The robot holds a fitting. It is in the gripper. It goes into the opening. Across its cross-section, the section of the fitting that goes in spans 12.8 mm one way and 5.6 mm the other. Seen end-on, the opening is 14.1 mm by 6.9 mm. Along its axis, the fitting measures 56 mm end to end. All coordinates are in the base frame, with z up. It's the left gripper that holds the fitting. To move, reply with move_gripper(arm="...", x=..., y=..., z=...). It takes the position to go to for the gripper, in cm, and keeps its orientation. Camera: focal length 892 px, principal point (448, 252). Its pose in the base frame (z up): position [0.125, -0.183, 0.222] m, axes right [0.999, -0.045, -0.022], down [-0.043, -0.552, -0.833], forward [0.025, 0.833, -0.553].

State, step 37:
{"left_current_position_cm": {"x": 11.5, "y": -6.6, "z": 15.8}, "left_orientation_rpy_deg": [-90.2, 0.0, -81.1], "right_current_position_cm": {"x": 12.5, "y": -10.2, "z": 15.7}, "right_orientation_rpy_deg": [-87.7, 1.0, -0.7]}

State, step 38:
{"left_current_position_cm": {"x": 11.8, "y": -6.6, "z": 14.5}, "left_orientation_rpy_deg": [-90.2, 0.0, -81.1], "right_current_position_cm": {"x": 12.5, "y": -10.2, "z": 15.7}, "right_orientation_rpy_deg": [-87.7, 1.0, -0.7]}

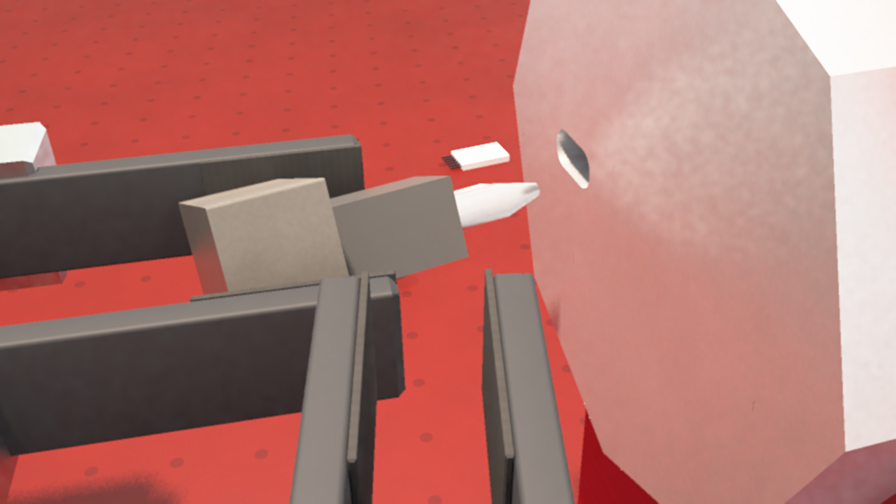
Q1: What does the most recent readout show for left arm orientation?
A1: [-90.2, 0.0, -81.1]

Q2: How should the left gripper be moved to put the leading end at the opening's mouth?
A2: move_gripper(arm="left", x=12.5, y=-6.4, z=15.0)

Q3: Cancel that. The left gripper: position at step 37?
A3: {"x": 11.5, "y": -6.6, "z": 15.8}

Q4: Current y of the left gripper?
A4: -6.6
